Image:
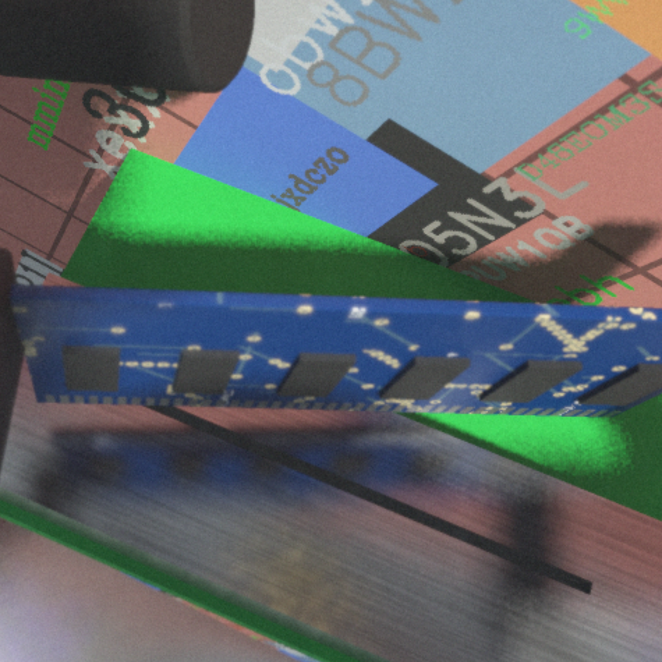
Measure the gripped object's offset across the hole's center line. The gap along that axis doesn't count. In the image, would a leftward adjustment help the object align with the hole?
Yes

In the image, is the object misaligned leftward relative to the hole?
No

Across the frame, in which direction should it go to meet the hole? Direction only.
left

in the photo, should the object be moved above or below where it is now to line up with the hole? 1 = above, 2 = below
2

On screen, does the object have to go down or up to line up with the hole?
Down

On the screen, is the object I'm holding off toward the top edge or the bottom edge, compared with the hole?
top

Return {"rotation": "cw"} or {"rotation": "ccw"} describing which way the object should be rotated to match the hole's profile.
{"rotation": "cw"}

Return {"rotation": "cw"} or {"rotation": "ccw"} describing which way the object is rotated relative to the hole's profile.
{"rotation": "ccw"}

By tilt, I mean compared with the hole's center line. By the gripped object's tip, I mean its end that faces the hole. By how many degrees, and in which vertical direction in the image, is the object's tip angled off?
3° up

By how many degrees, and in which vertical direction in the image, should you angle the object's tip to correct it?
3° down

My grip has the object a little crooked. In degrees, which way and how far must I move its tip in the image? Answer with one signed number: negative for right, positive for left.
-3°

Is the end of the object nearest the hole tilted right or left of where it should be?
left

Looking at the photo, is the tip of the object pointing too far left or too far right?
It's pointing too far left.
